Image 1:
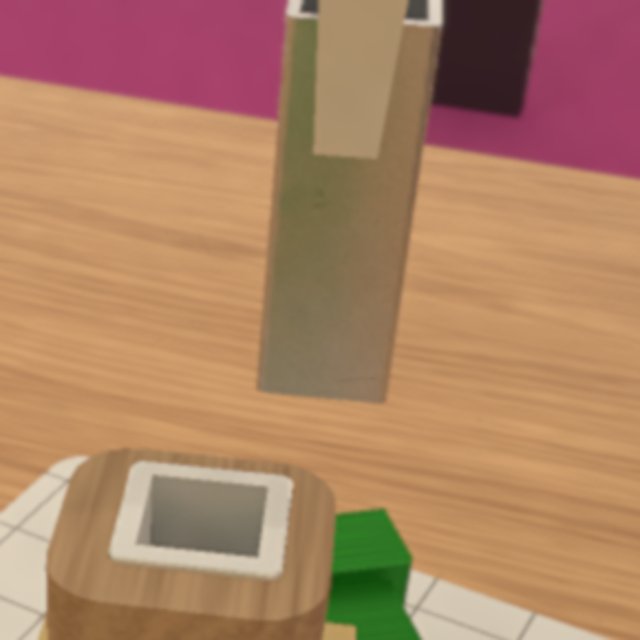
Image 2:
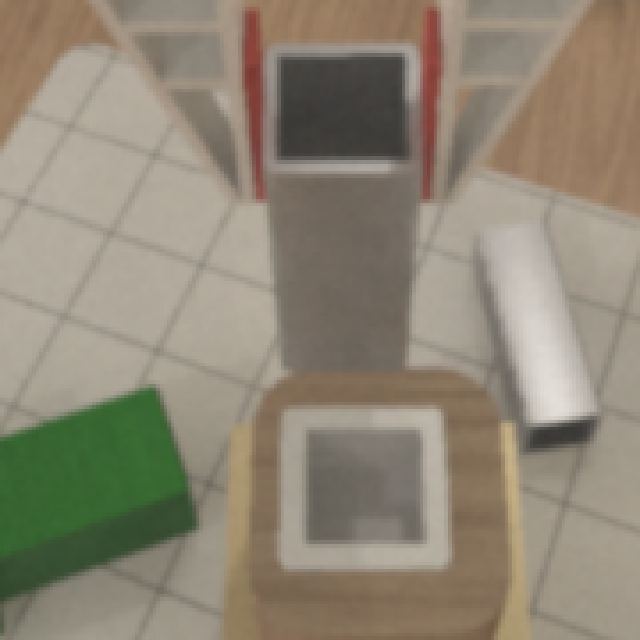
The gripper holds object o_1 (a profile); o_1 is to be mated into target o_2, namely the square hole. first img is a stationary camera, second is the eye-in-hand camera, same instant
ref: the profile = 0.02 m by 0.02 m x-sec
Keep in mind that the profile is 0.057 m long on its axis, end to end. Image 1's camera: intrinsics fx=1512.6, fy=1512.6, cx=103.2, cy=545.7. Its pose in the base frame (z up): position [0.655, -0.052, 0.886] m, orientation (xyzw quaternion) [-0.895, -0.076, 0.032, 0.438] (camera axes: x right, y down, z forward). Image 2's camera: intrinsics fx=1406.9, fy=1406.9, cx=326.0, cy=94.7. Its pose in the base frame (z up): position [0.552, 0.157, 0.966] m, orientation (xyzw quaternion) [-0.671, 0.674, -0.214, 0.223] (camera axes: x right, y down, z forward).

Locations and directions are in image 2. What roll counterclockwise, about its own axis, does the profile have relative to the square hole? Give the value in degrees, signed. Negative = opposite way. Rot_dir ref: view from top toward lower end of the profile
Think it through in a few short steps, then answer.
Across its lower end, its midline runs from (281, 314) to (406, 313)
Matched to the square hole, that would run from (281, 314) to (406, 313)
So it's rolled about 0°
=> 0
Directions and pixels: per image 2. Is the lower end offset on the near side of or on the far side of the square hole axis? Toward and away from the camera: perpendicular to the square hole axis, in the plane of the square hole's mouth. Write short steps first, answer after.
Image 2: lower end at (343, 314), square hole at (364, 484)
Image 1: lower end at (323, 364), square hole at (203, 514)
Let g be the gap along the axis, d the offset away from image 2's camera, and s the offset to the right in image 2
s ≈ -3.6 mm
In image 2 it looks 26.3 mm out along the axis: 0.35 g + 0.94 d + 0.02 s = 26.3
In image 1 it looks 24.7 mm out along the axis: 0.8 g - 0.06 d - 0.59 s = 24.7
Solving: g = 29.5 mm, d = 17.1 mm
=> Far side
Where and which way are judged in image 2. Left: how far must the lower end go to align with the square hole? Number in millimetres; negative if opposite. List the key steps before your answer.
Lower end at (343, 314), square hole at (364, 484)
Gap along the axis ≈ 29.3 mm
Pushed straight in, it lands at (344, 390)
Its miss has a component of 20.8 px left
Scale that way ≈ 5.75 px/mm
Offset = 20.8 / 5.75 = 3.6 mm
=> -3.6
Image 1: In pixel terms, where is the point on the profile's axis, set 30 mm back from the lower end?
(344, 186)
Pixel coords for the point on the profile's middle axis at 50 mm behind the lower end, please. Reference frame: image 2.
(342, 138)
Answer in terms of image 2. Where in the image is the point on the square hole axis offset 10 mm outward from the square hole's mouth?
(364, 462)
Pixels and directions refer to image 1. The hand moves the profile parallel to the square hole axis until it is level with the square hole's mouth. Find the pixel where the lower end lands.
(306, 514)
